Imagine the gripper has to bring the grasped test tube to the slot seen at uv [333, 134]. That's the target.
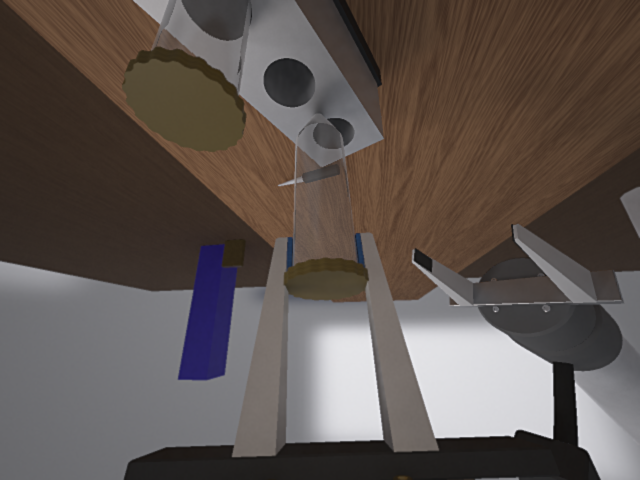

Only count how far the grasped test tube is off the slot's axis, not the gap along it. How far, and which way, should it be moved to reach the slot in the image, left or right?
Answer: 10.2 mm right

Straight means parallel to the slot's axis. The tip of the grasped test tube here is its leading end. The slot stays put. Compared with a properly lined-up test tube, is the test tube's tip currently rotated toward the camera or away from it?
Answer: The tip is rotated 9.4° away from the camera.

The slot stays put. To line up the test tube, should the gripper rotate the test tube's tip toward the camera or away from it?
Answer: Rotate the tip 9.4° toward the camera.

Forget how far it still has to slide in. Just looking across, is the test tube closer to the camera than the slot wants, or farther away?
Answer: closer

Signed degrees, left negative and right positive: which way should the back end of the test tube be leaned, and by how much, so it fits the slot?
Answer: -1.9°
